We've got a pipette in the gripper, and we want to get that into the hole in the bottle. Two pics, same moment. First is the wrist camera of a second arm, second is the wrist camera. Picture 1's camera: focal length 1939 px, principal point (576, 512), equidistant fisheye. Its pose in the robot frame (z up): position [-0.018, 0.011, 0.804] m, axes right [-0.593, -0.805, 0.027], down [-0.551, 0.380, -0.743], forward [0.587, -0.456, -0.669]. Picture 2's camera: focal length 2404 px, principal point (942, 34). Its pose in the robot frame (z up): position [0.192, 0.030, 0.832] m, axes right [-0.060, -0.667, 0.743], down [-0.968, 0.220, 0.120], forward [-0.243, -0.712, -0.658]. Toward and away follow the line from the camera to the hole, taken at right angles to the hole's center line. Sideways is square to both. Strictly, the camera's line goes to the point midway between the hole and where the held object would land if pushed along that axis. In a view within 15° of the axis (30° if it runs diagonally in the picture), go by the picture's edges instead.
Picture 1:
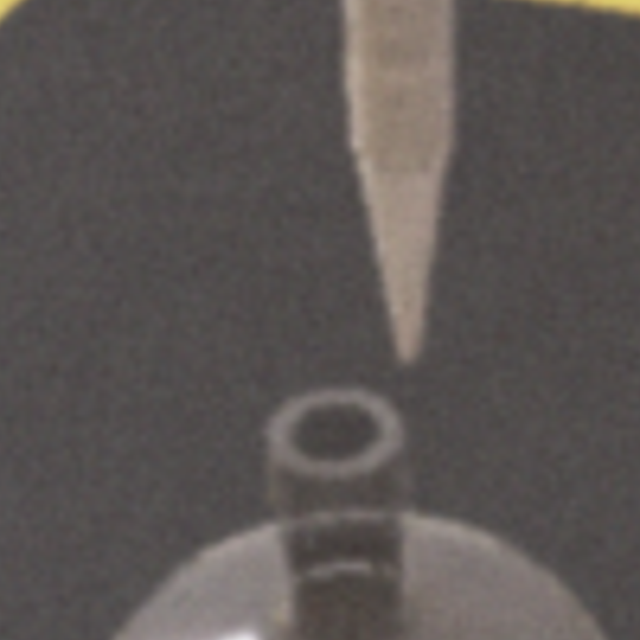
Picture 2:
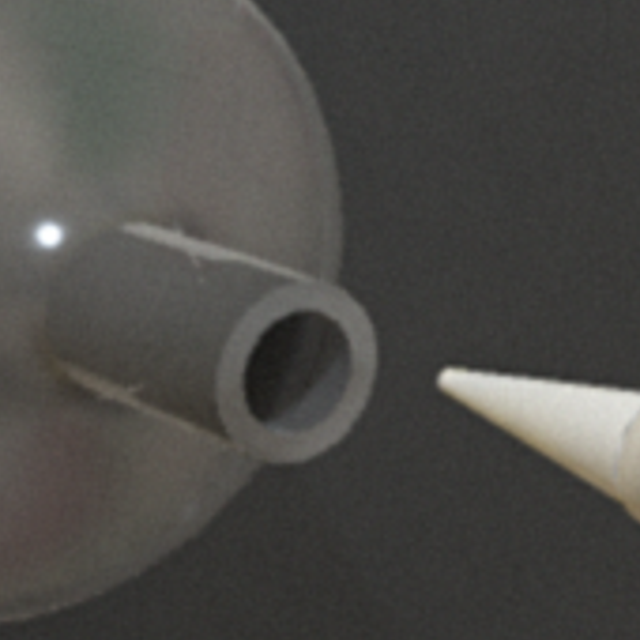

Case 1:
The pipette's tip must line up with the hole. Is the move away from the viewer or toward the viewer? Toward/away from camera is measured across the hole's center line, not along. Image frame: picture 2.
toward

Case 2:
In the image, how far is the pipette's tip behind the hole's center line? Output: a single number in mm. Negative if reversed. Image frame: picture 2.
8.0

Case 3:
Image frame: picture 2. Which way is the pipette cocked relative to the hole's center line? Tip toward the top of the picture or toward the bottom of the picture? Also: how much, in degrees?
0.0°

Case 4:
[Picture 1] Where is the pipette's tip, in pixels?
(409, 356)

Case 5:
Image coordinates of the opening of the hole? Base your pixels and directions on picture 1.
(334, 432)

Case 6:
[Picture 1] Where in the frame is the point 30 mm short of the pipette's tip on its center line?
(401, 109)

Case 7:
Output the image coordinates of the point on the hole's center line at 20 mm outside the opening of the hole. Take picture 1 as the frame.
(324, 278)

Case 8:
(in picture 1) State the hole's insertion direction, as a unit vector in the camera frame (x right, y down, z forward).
[-0.03, 0.74, 0.67]

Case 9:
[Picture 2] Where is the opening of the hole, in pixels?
(298, 372)

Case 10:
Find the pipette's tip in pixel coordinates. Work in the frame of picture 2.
(447, 380)

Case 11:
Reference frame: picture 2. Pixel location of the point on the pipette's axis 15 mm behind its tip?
(568, 422)

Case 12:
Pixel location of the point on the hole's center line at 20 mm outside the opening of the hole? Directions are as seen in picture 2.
(452, 430)

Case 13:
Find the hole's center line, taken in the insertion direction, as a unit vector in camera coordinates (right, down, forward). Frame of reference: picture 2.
[-0.74, -0.12, 0.66]

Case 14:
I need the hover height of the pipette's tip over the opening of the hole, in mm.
7.7 mm

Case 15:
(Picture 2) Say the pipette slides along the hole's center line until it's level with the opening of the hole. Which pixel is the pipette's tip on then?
(390, 360)

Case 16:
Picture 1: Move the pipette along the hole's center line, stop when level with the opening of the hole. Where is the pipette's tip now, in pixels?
(411, 412)

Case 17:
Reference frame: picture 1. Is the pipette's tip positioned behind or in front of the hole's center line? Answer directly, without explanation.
behind
